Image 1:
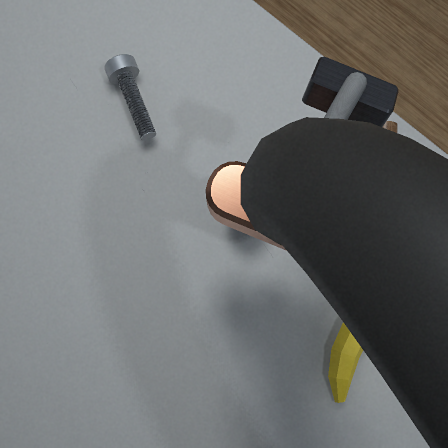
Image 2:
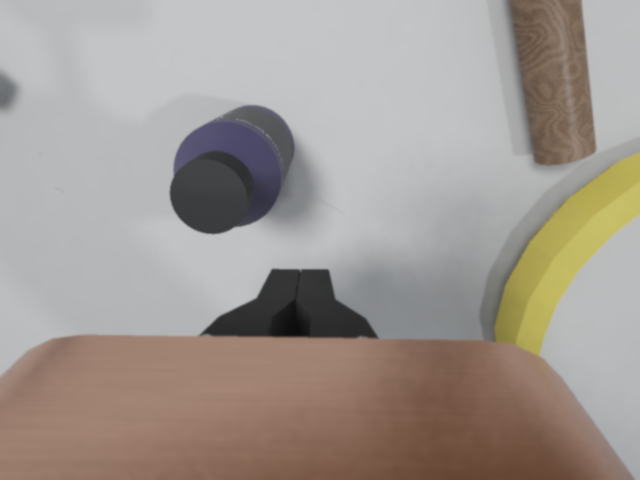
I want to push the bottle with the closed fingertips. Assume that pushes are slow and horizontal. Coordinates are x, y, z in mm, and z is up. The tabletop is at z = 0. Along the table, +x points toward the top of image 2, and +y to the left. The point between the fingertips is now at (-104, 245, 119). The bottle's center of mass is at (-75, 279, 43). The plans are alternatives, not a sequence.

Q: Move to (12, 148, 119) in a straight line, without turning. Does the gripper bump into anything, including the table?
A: No.

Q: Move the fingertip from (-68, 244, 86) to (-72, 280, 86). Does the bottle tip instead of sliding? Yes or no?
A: Yes

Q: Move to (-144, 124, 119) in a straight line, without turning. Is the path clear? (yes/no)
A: yes

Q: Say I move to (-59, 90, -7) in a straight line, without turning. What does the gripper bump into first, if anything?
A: The rod
